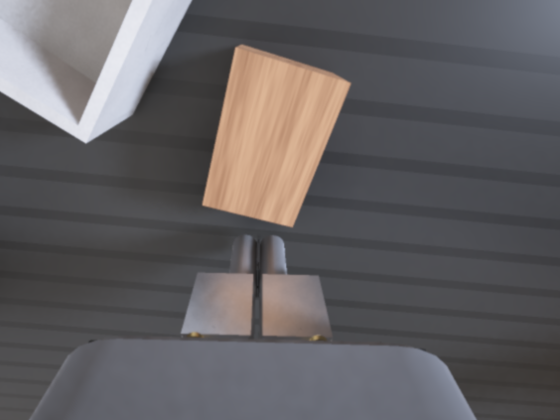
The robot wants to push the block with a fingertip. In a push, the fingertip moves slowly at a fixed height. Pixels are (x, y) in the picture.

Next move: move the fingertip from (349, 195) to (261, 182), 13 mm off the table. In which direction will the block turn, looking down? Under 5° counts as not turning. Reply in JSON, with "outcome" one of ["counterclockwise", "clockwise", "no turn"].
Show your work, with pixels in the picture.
In the picture, it goes mostly left.
The center of mass is at (267, 138).
The push's line passes below the center of mass.
Pushing left, below the center of mass, turns it clockwise.
Answer: {"outcome": "clockwise"}
